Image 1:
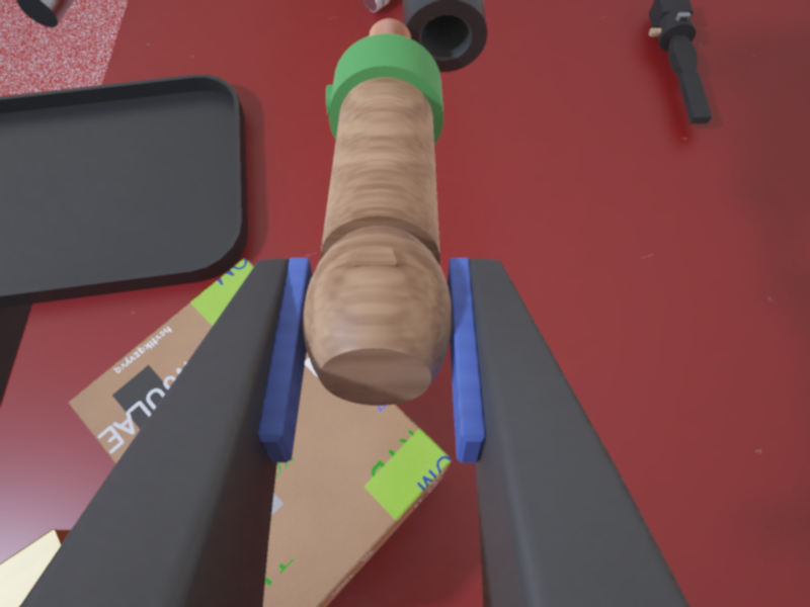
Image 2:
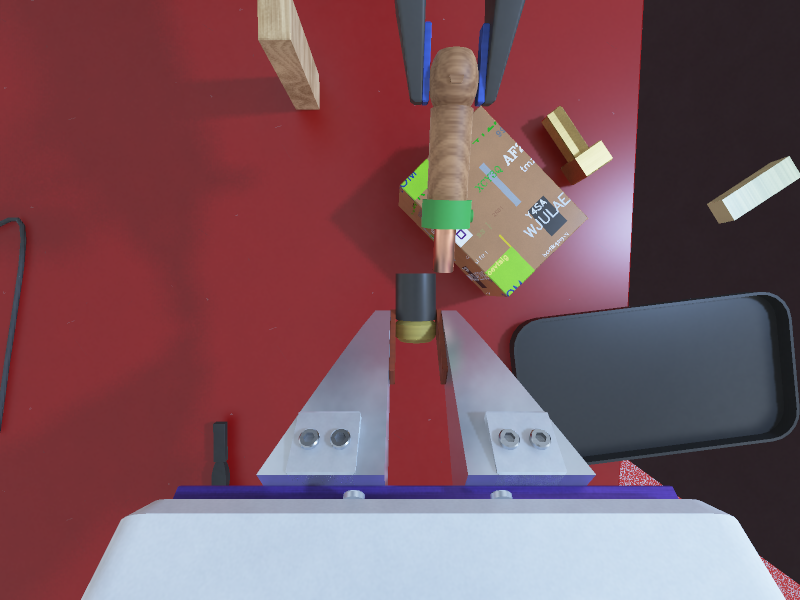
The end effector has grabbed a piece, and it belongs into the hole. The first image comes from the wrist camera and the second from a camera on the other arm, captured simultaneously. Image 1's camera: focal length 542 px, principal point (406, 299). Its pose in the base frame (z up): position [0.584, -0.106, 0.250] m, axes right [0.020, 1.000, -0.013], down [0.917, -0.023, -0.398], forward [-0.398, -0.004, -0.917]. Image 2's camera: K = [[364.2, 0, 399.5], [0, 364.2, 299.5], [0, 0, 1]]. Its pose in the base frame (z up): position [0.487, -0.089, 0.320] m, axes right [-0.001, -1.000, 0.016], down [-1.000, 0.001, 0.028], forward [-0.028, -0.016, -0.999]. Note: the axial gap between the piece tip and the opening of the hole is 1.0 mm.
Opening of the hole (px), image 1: (445, 38)
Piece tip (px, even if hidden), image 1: (389, 39)
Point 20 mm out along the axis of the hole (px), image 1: (450, 114)
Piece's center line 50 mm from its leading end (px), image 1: (382, 214)
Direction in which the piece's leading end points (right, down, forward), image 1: [0.00, -0.78, 0.63]
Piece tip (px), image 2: (443, 270)
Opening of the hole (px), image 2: (415, 273)
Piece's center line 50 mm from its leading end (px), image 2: (450, 135)
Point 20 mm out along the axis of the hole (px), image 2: (415, 223)
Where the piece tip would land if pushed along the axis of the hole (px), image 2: (443, 273)
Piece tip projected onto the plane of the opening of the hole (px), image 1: (389, 36)

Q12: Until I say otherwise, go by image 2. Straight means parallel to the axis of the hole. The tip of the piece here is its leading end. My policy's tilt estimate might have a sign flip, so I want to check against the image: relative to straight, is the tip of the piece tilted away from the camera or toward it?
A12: The tip is tilted away from the camera.

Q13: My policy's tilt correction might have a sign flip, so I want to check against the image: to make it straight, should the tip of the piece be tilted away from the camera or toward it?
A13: The tip should be tilted toward the camera.

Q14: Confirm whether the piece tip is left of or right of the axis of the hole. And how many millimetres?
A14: Right, 11.0 mm

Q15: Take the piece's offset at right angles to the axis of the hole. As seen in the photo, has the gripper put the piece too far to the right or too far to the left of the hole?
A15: It has put it too far to the right.

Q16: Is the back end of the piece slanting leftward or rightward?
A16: It slants rightward.

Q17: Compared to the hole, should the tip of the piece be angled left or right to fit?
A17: Right.

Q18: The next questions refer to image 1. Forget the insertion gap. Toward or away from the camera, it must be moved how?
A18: Away from the camera
